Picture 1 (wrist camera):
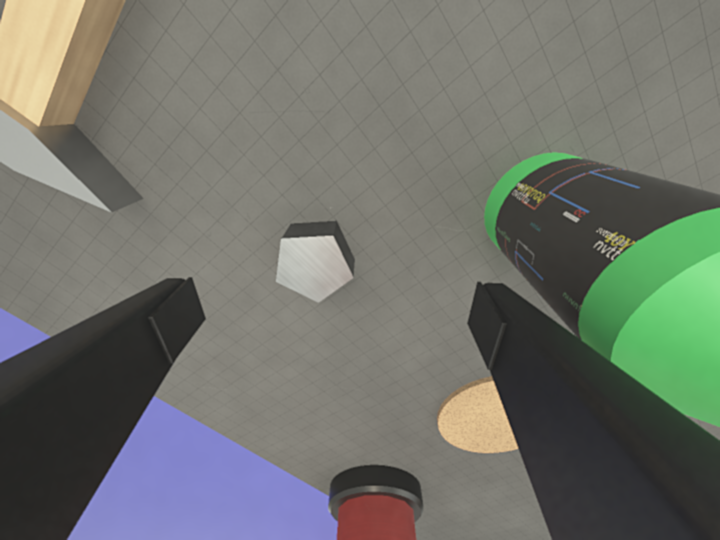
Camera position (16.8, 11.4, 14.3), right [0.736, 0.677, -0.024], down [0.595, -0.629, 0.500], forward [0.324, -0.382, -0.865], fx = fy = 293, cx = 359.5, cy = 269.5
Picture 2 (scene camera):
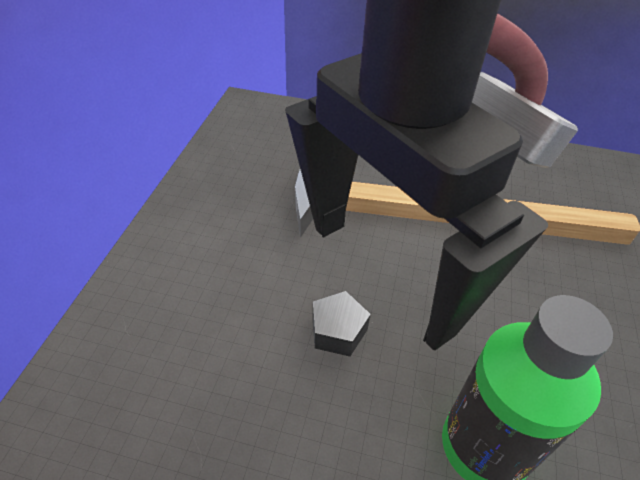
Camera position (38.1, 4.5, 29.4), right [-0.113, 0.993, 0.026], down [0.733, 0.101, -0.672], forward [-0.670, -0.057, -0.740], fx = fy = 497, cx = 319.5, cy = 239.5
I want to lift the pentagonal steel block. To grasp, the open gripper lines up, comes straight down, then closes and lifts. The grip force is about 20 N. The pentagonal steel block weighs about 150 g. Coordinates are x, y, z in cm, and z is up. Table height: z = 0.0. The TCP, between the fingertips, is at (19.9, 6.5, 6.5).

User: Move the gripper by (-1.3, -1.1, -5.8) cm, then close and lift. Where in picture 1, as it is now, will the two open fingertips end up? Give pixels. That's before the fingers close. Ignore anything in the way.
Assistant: (224, 230) and (402, 232)

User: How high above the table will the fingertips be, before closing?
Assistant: 0.8 cm

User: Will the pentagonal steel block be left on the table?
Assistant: No

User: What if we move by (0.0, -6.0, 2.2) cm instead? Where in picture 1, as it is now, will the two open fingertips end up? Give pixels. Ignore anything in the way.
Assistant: (88, 438) and (346, 445)

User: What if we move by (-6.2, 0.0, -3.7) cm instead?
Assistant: (97, 146) and (336, 147)

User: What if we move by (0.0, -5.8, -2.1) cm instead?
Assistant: (163, 345) and (354, 349)
